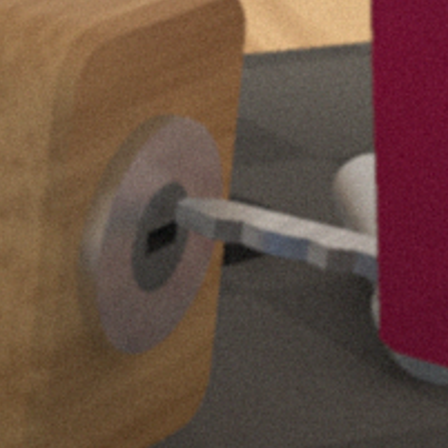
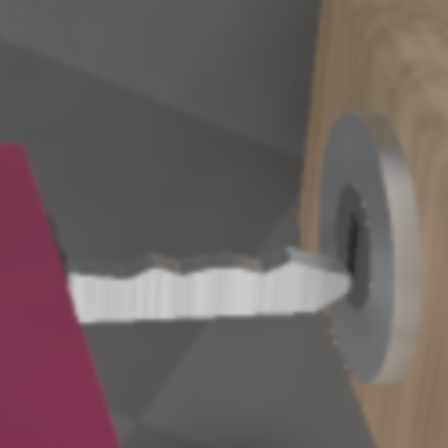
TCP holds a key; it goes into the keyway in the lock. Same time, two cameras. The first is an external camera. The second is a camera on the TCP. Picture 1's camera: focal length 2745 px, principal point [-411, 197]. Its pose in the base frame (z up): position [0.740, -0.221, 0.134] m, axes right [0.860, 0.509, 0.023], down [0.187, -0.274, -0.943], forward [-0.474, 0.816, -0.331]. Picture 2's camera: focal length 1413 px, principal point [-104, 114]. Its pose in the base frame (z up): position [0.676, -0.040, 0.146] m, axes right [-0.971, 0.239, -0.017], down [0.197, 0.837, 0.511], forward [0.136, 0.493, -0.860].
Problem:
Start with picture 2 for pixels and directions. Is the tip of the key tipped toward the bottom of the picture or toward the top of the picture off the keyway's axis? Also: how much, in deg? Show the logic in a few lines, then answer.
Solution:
Tip at [345, 276]
20 mm back along its center line: [134, 286]
If it were straight, that would be at [134, 283]
The difference has a component of 2.3 px toward the bottom of the picture
At about 10.51 px/mm, that's 2.3 / 10.51 = 0.2 mm
Its rear end leans asin(0.2 / 20) = 1° that way, so its tip points toward the top of the picture
Final answer: 1 degree up
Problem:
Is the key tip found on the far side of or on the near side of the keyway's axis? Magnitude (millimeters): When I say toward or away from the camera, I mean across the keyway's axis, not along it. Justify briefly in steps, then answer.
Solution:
Picture 2: tip at [345, 276], keyway at [353, 246]
Picture 1: tip at [181, 210], keyway at [161, 237]
Let g be the gap along the axis, d the offset away from picture 2's camera, and s the offset downward in picture 2
s ≈ 2.8 mm
In picture 2 it looks 0.9 mm out along the axis: 0.97 g + 0.26 d = 0.9
In picture 1 it looks -3.3 mm across the axis (down is positive): 0.51 d - 0.86 s = -3.3
Solving: g = 1.4 mm, d = -1.7 mm
Final answer: 1.7 mm to the near side
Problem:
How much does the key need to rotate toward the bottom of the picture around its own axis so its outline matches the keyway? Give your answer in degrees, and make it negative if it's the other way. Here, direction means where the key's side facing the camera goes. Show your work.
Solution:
Across its tip, its midline runs from [344, 284] to [346, 268]
Matched to the keyway, that would run from [344, 284] to [346, 268]
So it's rolled about 0°
Final answer: 0
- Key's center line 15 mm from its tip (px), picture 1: [310, 243]
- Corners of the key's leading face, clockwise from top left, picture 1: [177, 202], [186, 197], [184, 219], [175, 223]
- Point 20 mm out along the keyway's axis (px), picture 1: [333, 284]
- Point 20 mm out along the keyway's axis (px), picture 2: [145, 254]
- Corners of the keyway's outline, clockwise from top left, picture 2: [353, 210], [360, 227], [353, 282], [345, 265]
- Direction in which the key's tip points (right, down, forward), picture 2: [1.00, -0.05, -0.04]
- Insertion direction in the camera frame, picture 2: [1.00, -0.04, -0.04]
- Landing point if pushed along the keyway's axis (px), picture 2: [360, 275]
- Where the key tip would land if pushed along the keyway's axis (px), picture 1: [169, 207]
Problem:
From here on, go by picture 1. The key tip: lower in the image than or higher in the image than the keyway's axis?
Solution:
Higher
